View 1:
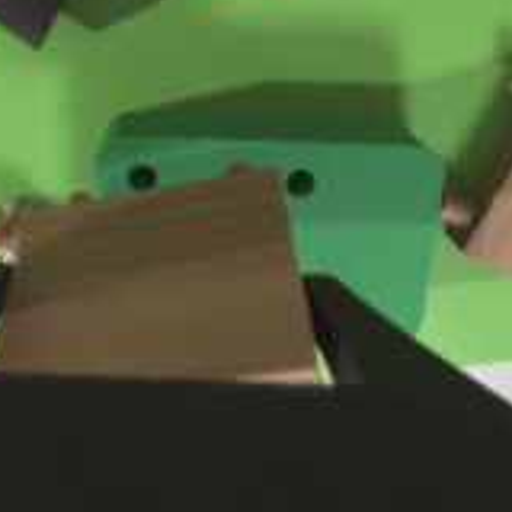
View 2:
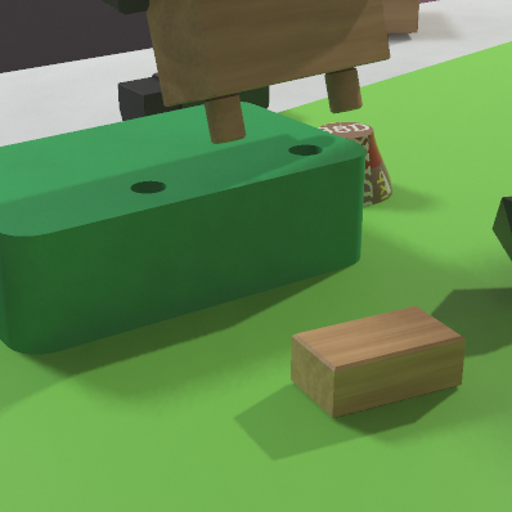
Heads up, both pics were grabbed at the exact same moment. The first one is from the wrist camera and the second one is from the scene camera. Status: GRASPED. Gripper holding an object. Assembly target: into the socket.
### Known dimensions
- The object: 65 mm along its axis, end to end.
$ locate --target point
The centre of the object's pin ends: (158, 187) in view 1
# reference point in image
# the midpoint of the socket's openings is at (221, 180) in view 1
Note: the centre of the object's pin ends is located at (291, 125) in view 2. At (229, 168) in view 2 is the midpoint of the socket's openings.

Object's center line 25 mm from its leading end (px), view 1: (155, 257)
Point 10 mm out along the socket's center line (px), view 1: (223, 194)
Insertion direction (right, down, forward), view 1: [0.02, -0.27, 0.96]
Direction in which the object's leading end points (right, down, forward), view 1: [0.02, -0.55, 0.83]
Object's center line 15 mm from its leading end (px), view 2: (279, 58)
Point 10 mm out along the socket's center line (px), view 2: (229, 124)
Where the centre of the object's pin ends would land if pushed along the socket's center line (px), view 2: (290, 154)
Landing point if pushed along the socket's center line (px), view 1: (158, 178)
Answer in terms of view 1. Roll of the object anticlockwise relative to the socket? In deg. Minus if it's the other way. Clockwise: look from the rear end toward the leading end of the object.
+15.2
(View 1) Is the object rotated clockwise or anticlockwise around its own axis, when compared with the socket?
Anticlockwise
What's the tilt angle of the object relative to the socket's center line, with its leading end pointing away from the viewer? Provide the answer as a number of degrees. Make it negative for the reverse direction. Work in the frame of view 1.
-17.6
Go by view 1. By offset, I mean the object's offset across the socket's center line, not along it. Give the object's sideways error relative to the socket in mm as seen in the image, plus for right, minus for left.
-16 mm
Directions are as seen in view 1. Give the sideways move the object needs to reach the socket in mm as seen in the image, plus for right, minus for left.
+16 mm
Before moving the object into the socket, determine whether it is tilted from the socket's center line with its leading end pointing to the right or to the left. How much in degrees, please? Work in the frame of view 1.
Right, 1.3°
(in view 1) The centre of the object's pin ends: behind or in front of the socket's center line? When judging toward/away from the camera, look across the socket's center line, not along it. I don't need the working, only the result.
In front
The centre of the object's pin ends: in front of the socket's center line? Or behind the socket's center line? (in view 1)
In front
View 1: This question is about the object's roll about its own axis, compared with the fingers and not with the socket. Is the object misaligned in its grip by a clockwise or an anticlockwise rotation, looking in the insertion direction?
Anticlockwise
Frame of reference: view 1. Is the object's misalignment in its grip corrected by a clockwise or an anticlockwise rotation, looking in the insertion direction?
Clockwise
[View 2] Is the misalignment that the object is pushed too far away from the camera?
Yes
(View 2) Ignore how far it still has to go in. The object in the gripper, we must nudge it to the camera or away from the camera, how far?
To the camera, 9 mm.
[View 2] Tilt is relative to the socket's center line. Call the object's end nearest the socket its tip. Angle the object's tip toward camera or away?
away
